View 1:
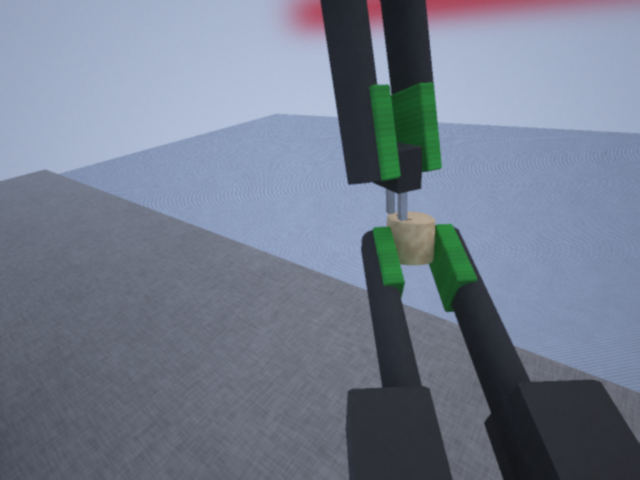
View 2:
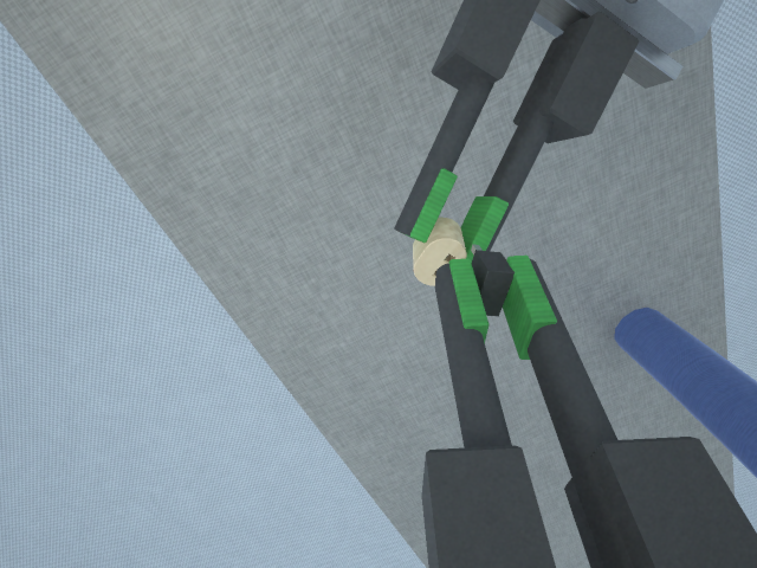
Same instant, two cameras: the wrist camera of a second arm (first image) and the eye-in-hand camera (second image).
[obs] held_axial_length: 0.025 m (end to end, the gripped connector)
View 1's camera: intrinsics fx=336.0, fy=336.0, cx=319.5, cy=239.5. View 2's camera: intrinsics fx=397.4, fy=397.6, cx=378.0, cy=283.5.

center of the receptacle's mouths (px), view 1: (403, 217)
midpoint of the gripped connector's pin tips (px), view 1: (396, 216)
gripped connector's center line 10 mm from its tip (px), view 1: (396, 189)
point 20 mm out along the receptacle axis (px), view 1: (404, 164)
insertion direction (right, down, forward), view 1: [0.04, 0.96, 0.26]
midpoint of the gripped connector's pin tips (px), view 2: (471, 257)
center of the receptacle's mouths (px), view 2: (444, 266)
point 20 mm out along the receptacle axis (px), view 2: (449, 300)
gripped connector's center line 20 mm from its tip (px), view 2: (489, 286)
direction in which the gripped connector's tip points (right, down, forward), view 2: [-0.08, -0.53, 0.84]
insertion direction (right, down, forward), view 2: [0.05, -0.62, 0.78]
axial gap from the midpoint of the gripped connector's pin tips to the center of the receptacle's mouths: 2.6 mm
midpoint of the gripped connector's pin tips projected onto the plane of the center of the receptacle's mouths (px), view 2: (470, 253)
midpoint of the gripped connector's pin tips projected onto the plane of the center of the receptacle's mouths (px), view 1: (396, 223)

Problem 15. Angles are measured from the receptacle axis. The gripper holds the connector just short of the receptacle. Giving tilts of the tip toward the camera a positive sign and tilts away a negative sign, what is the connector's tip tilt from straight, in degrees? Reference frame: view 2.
-4°

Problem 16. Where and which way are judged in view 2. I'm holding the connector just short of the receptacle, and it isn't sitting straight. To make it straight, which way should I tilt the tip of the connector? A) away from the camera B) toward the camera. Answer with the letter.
B

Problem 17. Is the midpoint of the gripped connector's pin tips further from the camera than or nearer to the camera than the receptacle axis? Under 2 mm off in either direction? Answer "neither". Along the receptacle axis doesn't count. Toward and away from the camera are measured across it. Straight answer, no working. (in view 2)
nearer

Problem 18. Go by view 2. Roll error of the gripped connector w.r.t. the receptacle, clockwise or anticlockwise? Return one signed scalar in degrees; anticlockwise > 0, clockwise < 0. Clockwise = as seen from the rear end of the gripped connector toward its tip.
+18

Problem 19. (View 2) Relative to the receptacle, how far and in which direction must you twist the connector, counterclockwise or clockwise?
Twist it 18° clockwise.

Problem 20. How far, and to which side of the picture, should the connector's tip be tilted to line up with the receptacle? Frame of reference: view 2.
9° to the right

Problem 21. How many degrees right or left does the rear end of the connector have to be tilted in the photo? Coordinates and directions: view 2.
9° left.

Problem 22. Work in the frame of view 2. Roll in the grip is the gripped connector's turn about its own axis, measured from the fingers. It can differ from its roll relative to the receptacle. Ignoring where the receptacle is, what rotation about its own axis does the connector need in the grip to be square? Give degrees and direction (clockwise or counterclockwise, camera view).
12° counterclockwise

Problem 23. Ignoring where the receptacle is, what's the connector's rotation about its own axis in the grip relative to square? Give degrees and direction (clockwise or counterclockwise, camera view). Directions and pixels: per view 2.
12° clockwise

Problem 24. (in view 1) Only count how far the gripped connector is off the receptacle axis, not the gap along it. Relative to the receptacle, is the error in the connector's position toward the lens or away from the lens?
Toward the lens

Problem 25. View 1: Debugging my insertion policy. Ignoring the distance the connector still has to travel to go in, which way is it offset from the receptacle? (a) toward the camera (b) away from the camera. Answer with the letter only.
a
